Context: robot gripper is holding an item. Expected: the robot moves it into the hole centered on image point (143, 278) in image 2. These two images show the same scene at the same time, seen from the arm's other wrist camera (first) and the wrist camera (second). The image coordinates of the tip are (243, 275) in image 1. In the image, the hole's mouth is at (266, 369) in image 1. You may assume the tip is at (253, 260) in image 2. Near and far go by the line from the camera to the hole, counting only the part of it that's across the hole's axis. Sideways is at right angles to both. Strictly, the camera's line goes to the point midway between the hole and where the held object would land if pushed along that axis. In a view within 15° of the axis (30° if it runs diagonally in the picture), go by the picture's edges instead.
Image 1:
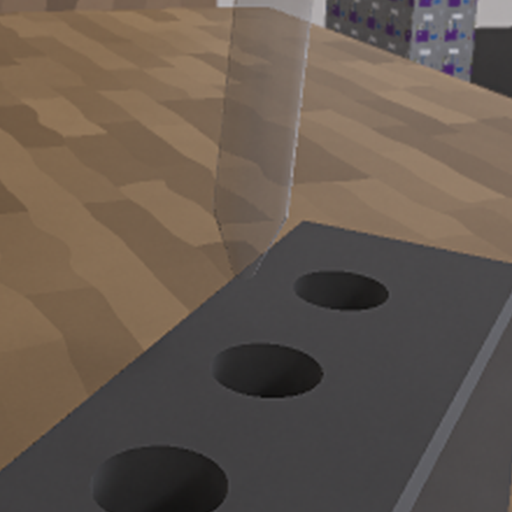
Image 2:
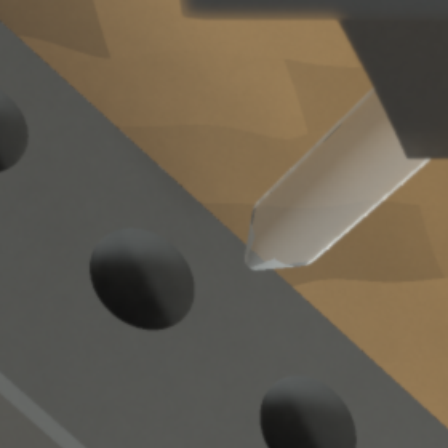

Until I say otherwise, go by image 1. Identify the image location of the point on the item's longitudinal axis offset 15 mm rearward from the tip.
(257, 143)

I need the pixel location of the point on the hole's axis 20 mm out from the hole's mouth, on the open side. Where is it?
(279, 180)

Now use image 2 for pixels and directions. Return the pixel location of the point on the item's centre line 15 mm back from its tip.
(327, 192)

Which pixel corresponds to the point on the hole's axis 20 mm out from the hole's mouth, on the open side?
(238, 179)

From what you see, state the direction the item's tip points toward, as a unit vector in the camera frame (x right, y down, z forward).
[-0.56, 0.50, 0.67]

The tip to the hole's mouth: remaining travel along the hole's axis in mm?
6.1 mm

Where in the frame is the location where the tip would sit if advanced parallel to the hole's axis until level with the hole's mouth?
(225, 288)

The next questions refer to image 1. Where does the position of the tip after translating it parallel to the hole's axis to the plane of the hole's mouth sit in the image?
(239, 329)

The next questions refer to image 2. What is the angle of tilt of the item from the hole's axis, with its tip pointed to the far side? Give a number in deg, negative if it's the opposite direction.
+3

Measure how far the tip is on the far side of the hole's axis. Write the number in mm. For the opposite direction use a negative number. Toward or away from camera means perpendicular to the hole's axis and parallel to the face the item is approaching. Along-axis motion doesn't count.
+6.5

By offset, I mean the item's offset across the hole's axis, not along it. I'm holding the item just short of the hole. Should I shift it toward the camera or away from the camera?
I should shift it toward the camera.

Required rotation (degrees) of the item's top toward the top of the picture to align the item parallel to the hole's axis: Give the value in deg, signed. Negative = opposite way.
0

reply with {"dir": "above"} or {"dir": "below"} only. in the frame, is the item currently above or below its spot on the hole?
{"dir": "below"}

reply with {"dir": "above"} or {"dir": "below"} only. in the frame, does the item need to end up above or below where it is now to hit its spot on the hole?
{"dir": "above"}

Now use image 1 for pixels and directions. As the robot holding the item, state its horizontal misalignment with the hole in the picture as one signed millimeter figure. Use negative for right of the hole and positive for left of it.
+3.1 mm

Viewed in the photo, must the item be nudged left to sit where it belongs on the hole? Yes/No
No
